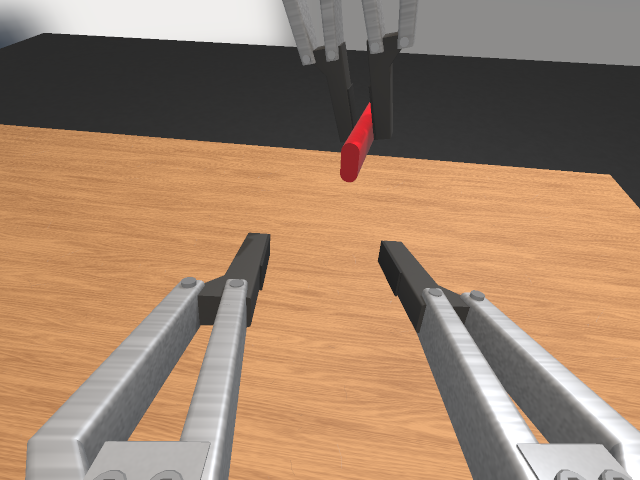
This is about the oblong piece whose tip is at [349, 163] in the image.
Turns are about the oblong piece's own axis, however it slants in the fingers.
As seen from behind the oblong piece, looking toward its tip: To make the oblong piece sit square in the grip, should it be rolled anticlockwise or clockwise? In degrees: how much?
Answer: 11.8 degrees clockwise

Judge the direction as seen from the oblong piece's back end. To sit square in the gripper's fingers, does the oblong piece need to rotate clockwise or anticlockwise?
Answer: Clockwise
